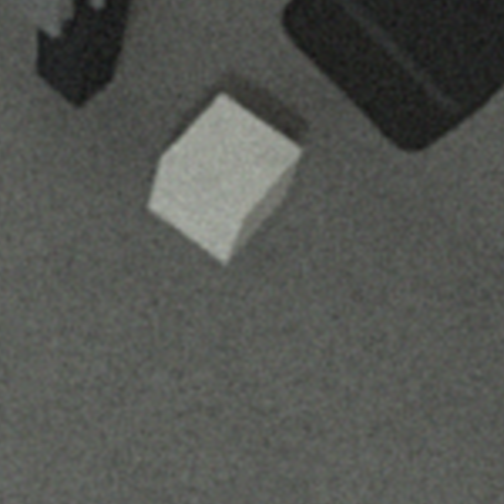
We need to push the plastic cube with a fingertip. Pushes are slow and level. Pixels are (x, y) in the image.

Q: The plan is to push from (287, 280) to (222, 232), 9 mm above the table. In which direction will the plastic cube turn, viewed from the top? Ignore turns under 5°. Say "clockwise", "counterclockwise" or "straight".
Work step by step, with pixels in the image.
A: In the image, it goes mostly left.
The center of mass is at (223, 179). Projected to the push's height, it's at (220, 188).
The push's line passes below the center of mass.
Pushing left, below the center of mass, turns it clockwise.
Answer: clockwise
